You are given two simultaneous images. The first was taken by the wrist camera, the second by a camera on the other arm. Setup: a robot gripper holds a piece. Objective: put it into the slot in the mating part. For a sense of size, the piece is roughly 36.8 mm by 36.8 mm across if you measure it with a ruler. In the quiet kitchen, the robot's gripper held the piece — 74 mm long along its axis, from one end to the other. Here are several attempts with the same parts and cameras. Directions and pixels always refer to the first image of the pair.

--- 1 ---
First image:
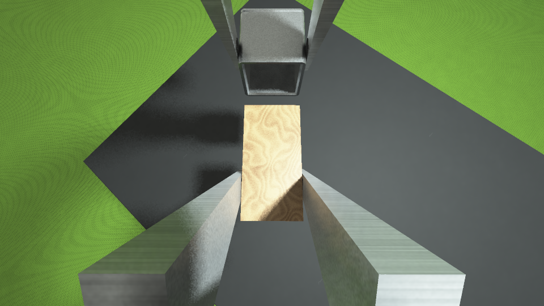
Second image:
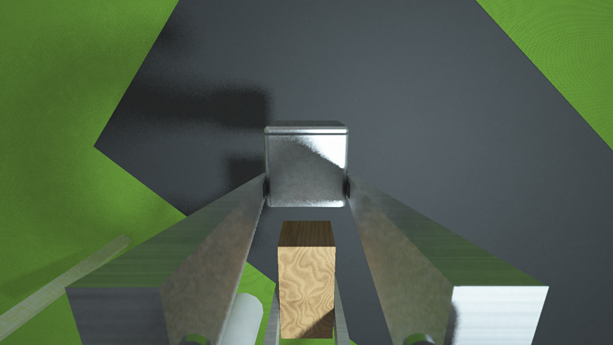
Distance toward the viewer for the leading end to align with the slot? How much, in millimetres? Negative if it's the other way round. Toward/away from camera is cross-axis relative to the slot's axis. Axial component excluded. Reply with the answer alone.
0.0
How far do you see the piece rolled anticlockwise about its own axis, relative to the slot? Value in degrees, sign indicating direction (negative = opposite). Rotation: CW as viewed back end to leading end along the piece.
0
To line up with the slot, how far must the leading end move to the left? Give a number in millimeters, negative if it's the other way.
0.0
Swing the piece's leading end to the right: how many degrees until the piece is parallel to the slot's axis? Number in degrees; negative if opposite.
0
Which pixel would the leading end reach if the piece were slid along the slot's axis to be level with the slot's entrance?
(272, 81)

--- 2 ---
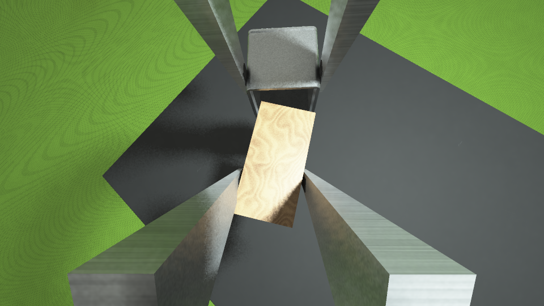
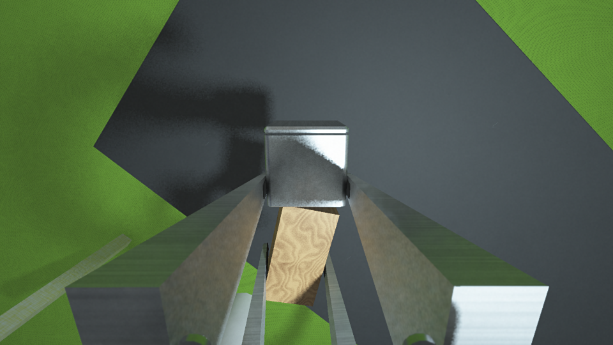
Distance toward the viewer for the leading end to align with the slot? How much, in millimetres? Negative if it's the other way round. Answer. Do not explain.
6.7
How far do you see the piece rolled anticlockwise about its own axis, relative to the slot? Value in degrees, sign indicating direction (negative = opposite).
-4
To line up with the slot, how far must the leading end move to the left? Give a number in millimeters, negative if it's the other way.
2.2
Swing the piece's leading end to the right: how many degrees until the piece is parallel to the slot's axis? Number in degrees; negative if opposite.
-13
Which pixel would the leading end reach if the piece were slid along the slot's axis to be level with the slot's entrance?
(286, 109)

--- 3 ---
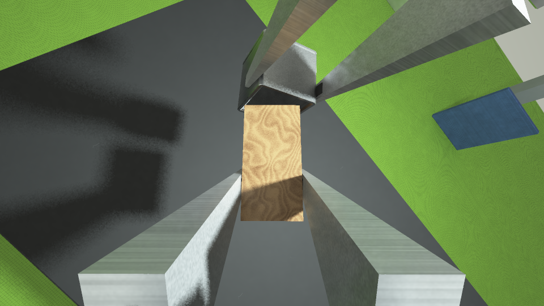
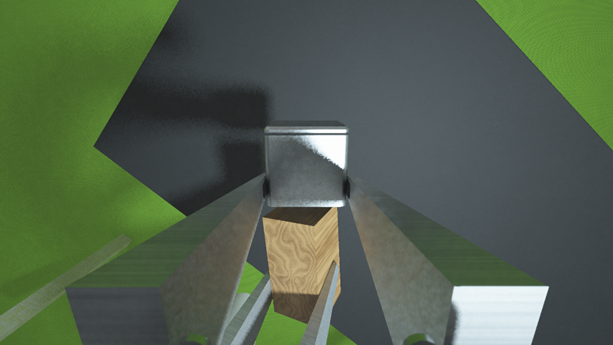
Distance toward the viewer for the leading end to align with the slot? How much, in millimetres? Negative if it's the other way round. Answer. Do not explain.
-5.2
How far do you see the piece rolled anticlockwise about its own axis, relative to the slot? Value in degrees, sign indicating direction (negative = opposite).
27
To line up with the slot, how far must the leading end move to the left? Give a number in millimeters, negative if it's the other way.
-1.4
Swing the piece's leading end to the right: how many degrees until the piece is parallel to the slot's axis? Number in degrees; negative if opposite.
4
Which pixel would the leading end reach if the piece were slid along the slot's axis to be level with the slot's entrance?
(273, 104)
